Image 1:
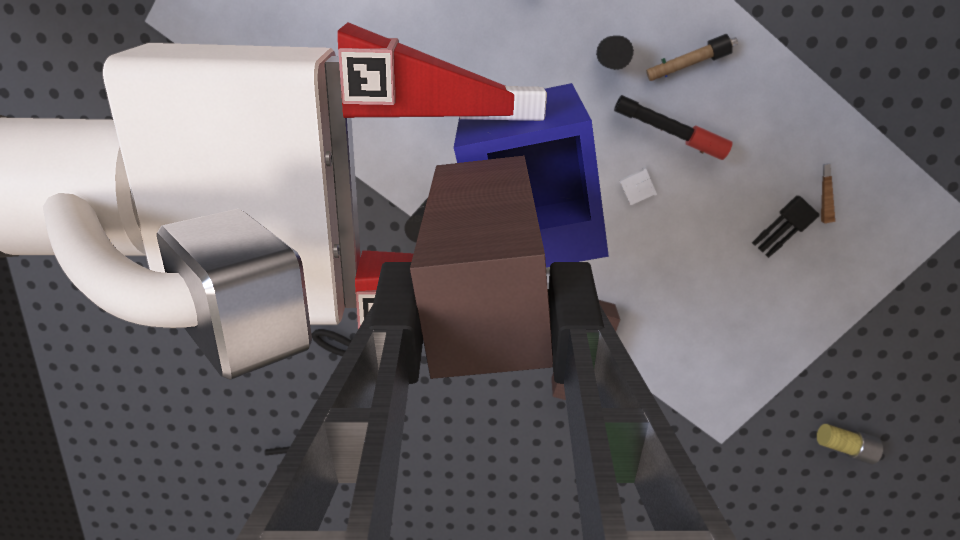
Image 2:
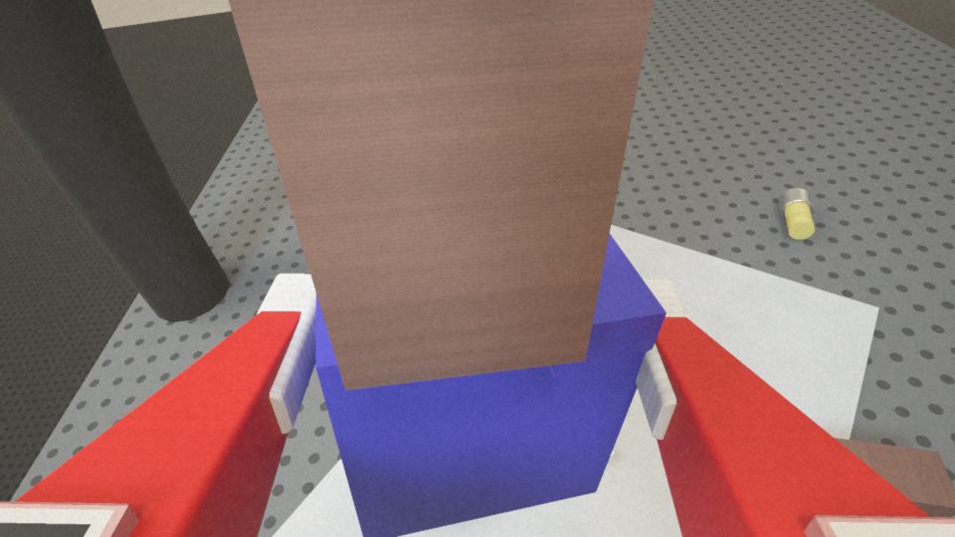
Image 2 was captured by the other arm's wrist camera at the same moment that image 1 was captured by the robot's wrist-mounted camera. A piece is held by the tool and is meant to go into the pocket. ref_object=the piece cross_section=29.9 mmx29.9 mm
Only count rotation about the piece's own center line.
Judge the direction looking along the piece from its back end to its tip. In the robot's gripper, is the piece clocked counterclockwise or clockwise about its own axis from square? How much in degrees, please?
counterclockwise, 6 degrees
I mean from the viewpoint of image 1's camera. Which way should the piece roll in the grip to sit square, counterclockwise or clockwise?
clockwise
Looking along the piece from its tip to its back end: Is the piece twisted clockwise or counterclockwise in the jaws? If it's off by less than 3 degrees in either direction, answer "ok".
clockwise
